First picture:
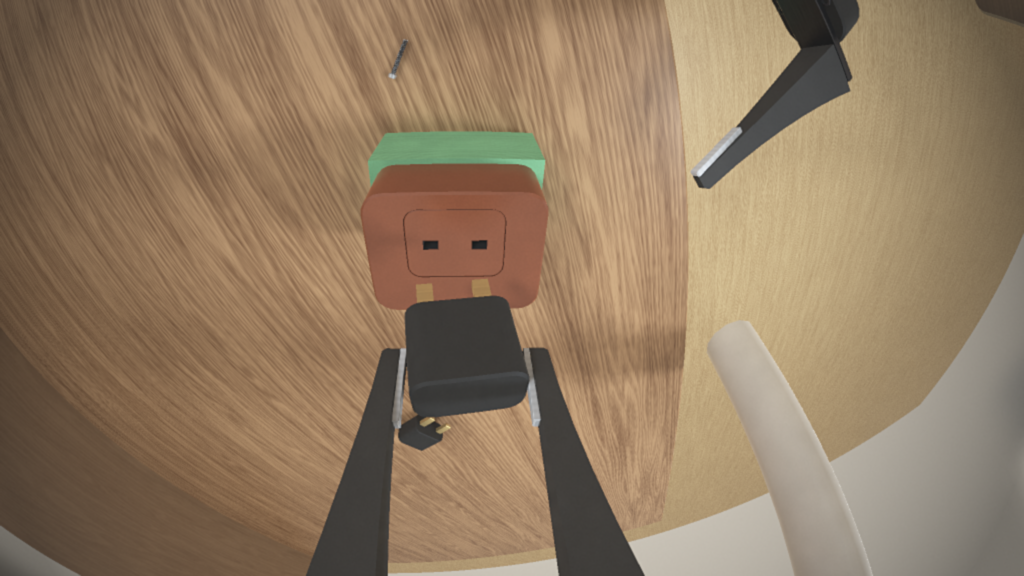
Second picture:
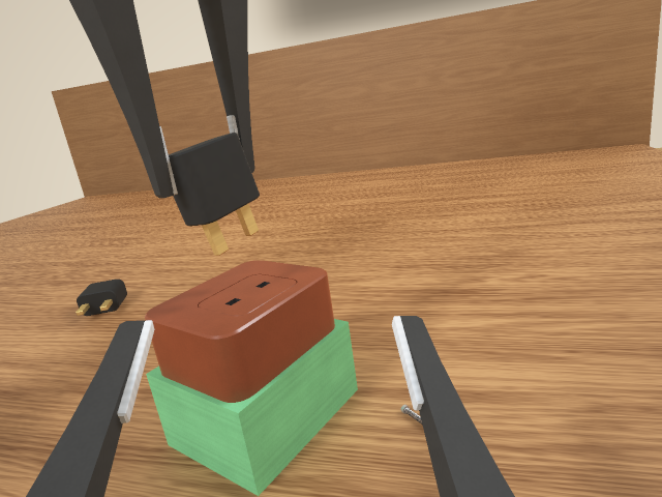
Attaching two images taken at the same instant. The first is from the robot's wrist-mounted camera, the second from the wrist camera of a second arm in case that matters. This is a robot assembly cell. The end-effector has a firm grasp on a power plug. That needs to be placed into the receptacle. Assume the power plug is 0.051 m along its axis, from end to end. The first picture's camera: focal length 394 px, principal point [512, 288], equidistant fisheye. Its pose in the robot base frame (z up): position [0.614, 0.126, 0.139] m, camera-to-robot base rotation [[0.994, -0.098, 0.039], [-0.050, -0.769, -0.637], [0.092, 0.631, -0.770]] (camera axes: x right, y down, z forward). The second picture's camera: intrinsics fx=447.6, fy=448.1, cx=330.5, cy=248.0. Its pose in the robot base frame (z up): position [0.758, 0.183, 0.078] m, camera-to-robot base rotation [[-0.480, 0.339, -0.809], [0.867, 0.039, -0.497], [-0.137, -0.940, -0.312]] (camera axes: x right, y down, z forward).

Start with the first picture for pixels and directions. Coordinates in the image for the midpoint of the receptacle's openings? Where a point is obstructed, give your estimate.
[454, 244]

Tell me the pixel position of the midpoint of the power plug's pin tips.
[451, 284]

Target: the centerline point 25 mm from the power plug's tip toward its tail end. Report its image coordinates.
[459, 333]

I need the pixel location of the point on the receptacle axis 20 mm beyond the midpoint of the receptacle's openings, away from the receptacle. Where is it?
[453, 271]

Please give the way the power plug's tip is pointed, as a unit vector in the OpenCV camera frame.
[-0.21, -0.71, 0.68]

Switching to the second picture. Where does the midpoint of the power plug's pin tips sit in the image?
[237, 243]

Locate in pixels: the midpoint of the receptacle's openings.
[248, 292]

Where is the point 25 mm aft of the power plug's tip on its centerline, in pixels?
[218, 197]

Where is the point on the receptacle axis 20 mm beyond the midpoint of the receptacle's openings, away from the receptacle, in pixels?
[240, 257]

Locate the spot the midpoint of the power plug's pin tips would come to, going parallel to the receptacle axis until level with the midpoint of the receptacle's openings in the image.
[248, 292]

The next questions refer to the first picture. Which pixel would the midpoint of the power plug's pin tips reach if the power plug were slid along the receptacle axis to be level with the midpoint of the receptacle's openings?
[453, 246]

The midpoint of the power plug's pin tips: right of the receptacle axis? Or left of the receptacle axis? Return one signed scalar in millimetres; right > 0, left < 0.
-0.5

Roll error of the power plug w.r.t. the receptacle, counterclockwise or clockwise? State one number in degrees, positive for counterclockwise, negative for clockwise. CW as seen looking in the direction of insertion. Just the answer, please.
-1

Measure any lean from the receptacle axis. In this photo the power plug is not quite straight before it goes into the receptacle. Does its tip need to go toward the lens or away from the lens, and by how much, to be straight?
Away from the lens, 6°

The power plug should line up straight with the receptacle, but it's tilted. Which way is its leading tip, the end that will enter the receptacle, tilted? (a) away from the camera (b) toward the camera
b

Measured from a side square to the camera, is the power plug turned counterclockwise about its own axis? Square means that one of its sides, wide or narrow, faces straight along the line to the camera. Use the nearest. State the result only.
No

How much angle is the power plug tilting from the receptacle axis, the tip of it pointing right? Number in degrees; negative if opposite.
-8

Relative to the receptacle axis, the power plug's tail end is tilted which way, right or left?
Right
